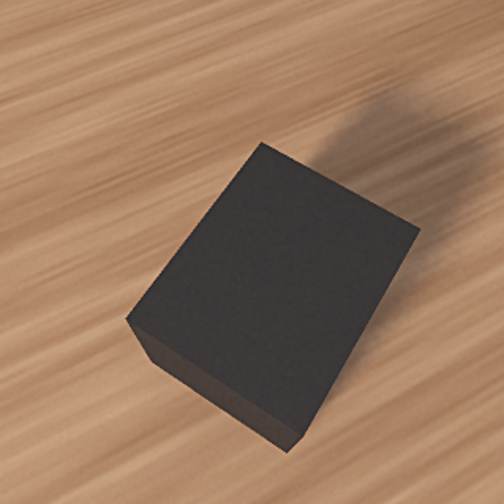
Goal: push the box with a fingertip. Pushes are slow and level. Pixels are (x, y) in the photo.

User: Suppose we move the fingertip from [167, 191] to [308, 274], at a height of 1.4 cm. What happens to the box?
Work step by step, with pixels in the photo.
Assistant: In the photo, it goes mostly right.
The center of mass is at [274, 301]. Projected to the push's height, it's at [272, 311].
The push's line passes above the center of mass.
Pushing right, above the center of mass, turns it clockwise.
Answer: It slides, and turns clockwise by about 35° (seen from above).
